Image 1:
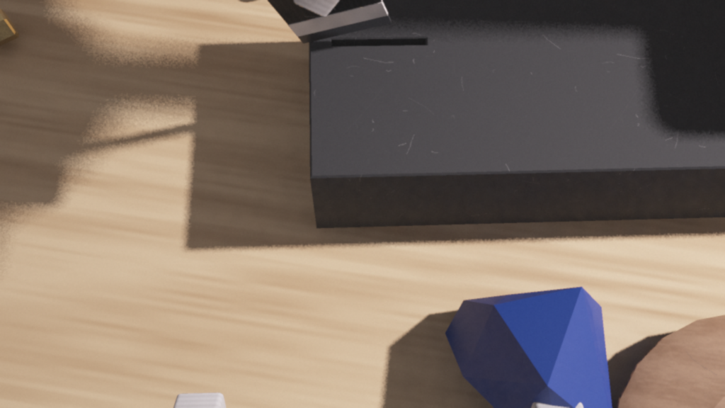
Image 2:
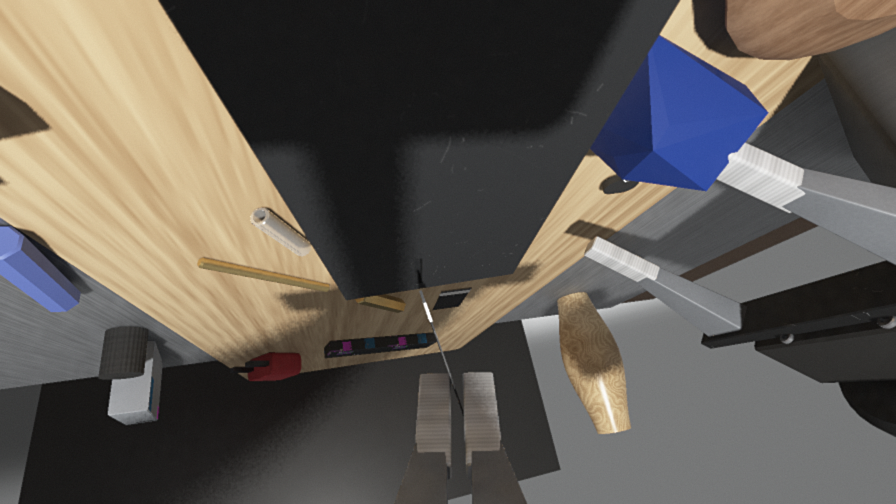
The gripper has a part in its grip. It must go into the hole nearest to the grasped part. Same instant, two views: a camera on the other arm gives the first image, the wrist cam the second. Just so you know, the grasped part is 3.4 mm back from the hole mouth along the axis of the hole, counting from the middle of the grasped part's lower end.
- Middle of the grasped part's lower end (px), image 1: [346, 32]
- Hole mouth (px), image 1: [379, 41]
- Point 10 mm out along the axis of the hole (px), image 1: [381, 14]
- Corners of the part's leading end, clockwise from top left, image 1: [303, 40], [390, 20], [390, 23], [304, 43]
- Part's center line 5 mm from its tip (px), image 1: [340, 22]
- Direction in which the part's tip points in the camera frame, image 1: [0.25, 0.15, 0.96]
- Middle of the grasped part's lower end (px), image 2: [420, 290]
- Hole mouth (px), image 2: [419, 272]
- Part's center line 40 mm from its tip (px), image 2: [460, 406]
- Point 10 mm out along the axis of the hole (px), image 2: [424, 302]
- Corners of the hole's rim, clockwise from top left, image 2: [415, 259], [422, 258], [422, 283], [416, 284]
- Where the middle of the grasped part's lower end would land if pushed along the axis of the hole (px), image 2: [418, 281]
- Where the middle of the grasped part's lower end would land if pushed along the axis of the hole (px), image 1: [346, 41]

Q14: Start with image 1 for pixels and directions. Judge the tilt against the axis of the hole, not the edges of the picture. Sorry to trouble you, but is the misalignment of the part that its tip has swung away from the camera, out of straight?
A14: Yes

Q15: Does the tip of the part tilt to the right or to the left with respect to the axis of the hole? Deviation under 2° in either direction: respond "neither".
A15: Right

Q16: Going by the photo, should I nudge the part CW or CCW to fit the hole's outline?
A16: Nudge it 3° CW.

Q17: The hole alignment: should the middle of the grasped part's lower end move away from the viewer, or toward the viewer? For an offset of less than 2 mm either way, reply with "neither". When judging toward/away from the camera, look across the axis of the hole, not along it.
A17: neither

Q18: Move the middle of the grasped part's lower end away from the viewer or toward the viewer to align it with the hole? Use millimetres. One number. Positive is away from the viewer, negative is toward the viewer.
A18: 0
